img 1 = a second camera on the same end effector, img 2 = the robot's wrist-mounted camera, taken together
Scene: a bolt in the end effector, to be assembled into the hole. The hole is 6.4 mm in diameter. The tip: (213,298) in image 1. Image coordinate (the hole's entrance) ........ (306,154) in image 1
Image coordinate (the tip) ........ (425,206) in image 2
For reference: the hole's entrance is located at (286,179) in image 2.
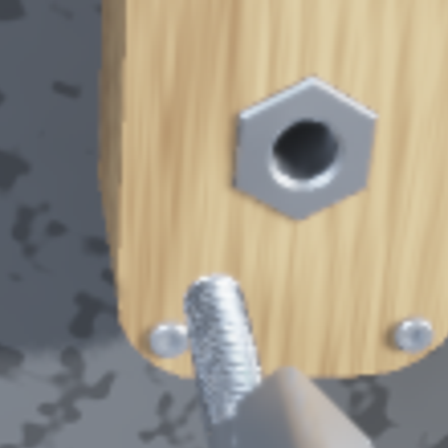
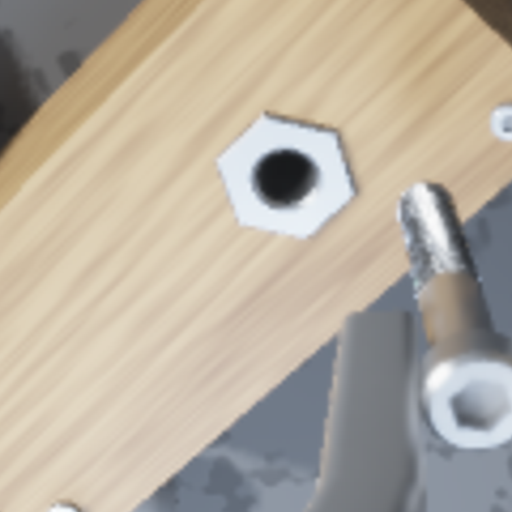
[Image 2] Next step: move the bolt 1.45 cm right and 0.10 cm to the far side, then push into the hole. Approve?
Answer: Not yet. That move goes the wrong way. Tilt the bolt's back end 4 degrees left and 3 degrees to the far side, pivoting on its tip. Shift the bolt 1.45 cm left and 0.10 cm to the far side. Then push it straight in.
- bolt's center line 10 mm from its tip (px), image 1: (226,364)
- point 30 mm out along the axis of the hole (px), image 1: (376,318)
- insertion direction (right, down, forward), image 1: [-0.14, -0.55, 0.82]
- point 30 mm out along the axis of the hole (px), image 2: (275,329)
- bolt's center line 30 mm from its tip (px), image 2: (466,353)
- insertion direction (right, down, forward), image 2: [-0.01, -0.51, 0.86]
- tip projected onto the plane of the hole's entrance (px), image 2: (422,169)
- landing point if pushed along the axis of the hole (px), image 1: (201,254)
